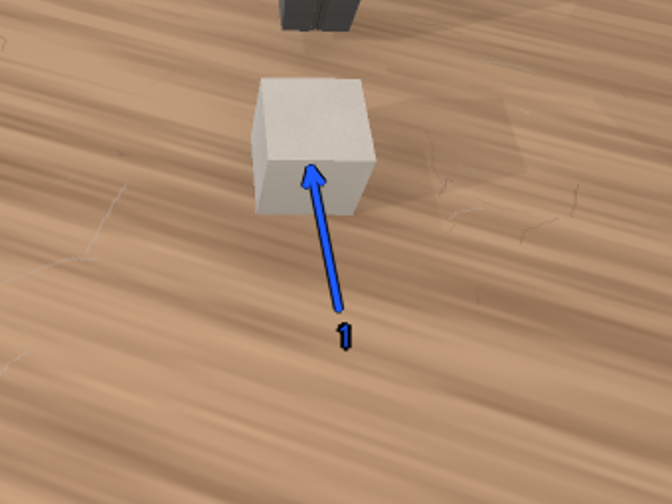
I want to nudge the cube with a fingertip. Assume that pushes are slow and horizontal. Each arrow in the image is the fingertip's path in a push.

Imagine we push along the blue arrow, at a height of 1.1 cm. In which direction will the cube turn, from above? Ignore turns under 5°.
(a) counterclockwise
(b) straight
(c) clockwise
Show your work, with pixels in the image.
The push goes from [338, 309] to [310, 168].
In the image, it goes mostly up.
The center of mass is at [307, 147].
The push's line passes through the center of mass.
Pushing up, through the center of mass, slides it with almost no turn.
Answer: b
